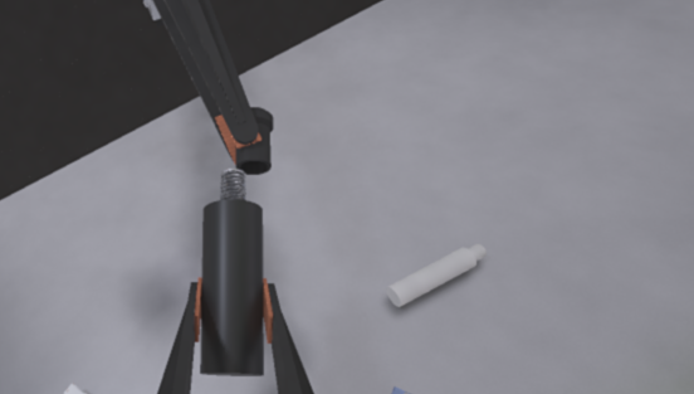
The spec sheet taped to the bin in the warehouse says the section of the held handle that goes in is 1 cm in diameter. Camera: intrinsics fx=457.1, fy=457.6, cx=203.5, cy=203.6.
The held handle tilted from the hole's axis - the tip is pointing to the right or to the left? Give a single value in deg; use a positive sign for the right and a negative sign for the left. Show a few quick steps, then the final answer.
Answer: Tip at [233, 174]
50 mm back along its center line: [232, 306]
If it were straight, that would be at [233, 306]
The difference has a component of 0.8 px to the left
At about 2.94 px/mm, that's 0.8 / 2.94 = 0.3 mm
Its back end leans asin(0.3 / 50) = 0° that way
=> 0
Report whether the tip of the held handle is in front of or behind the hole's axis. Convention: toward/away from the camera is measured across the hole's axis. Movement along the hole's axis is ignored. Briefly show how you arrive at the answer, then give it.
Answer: Tip at [233, 174], hole at [253, 167]
Gap along the axis ≈ 5.3 mm
Pushed straight in, it lands at [233, 162]
Its miss has a component of 5.8 px toward the viewer
Scale that way ≈ 1.19 px/mm
Offset = 5.8 / 1.19 = 4.9 mm
=> in front
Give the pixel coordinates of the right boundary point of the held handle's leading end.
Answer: [245, 174]
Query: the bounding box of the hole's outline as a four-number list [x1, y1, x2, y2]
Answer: [240, 161, 266, 173]
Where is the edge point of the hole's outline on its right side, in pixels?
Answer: [266, 167]
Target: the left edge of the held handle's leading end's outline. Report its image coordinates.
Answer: [220, 174]
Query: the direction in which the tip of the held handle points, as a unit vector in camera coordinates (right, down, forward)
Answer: [0.03, -0.92, 0.39]
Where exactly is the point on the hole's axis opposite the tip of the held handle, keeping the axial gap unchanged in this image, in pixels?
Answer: [253, 179]
